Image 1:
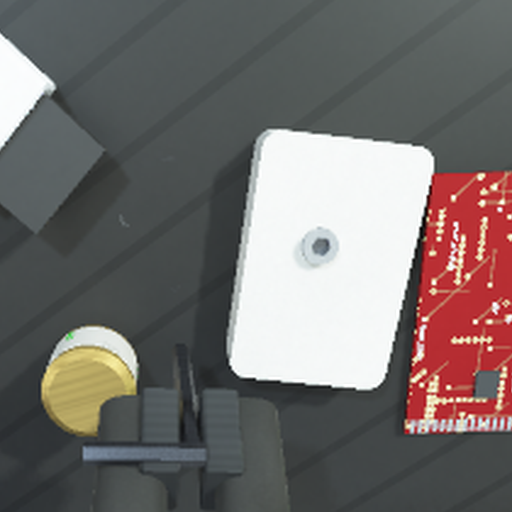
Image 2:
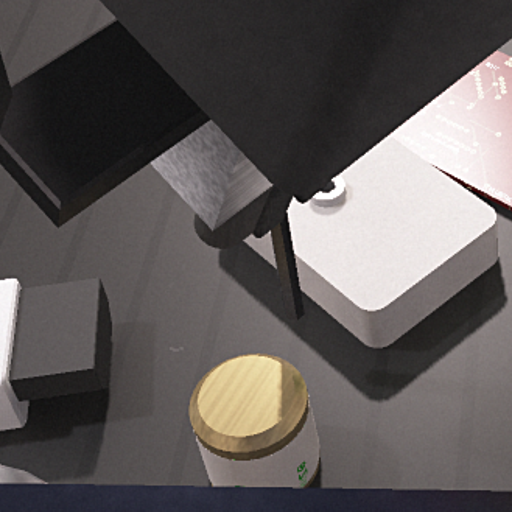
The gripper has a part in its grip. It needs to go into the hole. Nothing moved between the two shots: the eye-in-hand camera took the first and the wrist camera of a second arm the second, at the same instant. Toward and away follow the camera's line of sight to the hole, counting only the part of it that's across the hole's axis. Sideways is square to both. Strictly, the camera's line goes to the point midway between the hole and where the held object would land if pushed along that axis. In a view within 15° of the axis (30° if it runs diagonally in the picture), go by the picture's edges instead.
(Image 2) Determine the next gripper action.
Roll the part 5° clockwise, as seen from its tail end. Shift the part 11.5 mm right and 37.4 mm to the far side. Then guide it straight in.
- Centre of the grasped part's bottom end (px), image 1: [180, 350]
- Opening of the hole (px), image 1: [321, 247]
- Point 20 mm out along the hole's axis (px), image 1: [342, 264]
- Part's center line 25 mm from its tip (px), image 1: [185, 392]
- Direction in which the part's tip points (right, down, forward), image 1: [-0.03, -0.42, 0.91]
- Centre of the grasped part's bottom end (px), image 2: [294, 313]
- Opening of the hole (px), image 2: [326, 186]
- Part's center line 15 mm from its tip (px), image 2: [286, 264]
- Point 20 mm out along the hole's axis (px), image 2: [314, 120]
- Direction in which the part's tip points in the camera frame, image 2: [0.03, 0.71, 0.70]
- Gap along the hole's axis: 4.1 mm
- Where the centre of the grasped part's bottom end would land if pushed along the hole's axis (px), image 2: [297, 326]
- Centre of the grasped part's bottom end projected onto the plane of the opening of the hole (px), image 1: [179, 345]

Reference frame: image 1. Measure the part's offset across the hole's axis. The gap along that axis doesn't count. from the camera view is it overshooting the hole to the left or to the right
to the left
